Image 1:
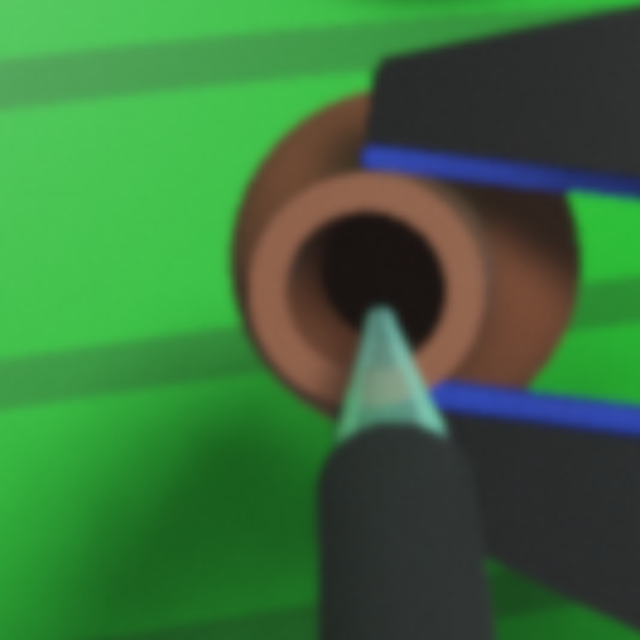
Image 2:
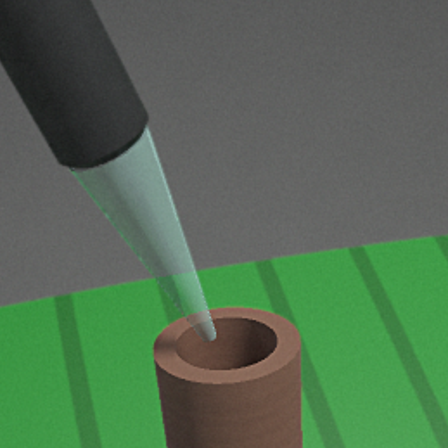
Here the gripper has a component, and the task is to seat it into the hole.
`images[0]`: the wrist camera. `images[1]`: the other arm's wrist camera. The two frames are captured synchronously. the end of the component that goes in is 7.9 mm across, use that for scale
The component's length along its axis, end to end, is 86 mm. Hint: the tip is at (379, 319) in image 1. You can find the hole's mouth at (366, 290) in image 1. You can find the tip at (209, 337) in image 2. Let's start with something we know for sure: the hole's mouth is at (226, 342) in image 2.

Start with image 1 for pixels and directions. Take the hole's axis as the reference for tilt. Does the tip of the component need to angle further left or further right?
Further right

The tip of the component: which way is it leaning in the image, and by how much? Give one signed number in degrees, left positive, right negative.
6.1°

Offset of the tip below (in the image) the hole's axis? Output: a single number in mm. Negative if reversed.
2

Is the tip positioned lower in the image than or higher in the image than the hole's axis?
Lower

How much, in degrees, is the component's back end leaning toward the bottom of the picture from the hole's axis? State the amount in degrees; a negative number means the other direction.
18.7

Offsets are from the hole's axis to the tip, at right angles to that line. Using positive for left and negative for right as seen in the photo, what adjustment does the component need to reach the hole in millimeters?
+1 mm

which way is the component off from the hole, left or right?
right
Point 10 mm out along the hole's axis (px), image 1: (353, 300)
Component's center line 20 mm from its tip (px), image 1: (391, 451)
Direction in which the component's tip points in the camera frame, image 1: [-0.04, -0.56, 0.83]
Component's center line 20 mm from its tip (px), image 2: (127, 182)
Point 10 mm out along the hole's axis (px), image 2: (219, 258)
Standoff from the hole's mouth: 2 mm
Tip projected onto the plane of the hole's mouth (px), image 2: (210, 349)
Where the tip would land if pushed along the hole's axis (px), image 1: (381, 317)

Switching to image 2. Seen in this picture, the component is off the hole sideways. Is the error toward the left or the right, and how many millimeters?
Toward the left, 2 mm

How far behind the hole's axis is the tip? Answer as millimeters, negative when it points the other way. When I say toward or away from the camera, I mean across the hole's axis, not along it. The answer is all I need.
-1
